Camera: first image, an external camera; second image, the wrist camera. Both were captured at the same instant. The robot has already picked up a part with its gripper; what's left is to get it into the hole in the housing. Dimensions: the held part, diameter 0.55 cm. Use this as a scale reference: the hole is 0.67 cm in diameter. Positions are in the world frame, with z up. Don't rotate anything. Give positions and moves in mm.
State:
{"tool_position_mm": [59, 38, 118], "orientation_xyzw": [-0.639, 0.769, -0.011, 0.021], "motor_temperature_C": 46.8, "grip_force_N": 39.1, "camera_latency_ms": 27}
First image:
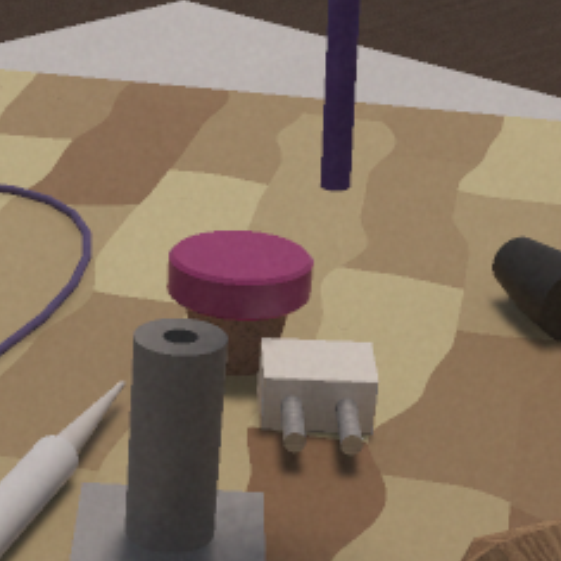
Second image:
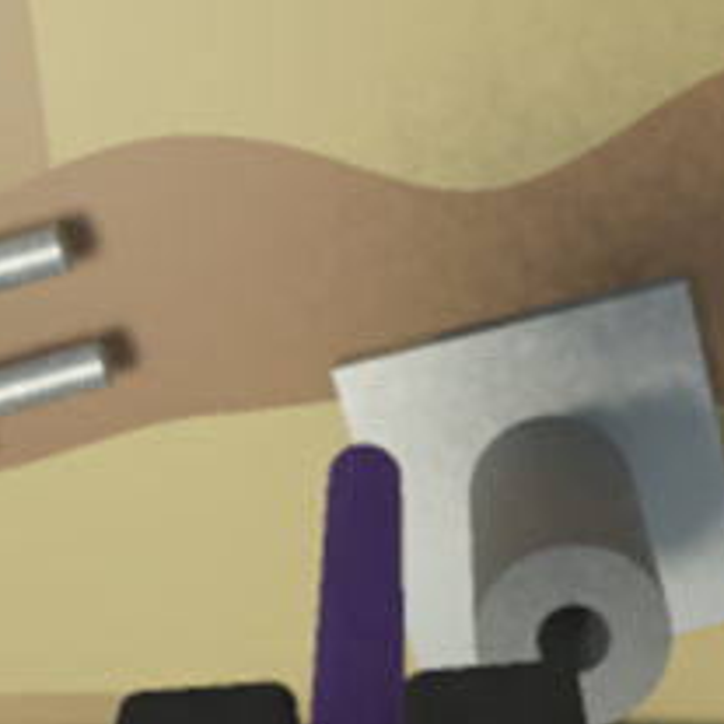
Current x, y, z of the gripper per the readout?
[59, 38, 118]
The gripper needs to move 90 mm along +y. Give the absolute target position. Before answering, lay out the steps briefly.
Now at [59, 38, 118]
Move by [0, 90, 0]
x: 59 + 0 = 59
y: 38 + 90 = 128
z: 118 + 0 = 118
Final answer: [59, 128, 118]
